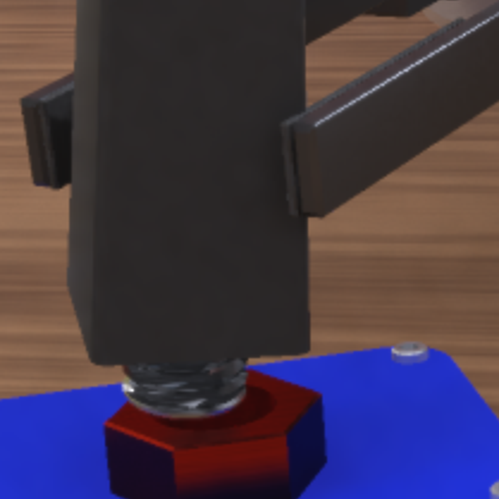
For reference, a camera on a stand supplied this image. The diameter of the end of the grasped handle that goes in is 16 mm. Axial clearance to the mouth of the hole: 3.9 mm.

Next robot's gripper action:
Swing the grasped handle's rear end 5° to the left and 5° further from the camera, pivoting on its leading end. Shift the grasped handle 3 mm to the right and 5 mm further from the camera. Then slide it straight in.

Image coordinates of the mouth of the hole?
(213, 406)

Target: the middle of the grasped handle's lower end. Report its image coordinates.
(184, 394)

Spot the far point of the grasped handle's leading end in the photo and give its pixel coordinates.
(183, 369)

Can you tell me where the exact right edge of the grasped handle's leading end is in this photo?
(242, 393)

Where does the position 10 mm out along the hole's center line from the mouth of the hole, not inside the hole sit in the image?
(206, 333)

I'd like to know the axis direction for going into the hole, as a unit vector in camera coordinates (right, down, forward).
[0.07, 0.91, 0.41]

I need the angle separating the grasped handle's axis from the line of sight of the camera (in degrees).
64

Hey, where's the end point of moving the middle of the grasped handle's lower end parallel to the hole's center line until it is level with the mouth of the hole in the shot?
(187, 422)

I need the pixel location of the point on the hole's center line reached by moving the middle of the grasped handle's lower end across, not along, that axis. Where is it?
(210, 378)
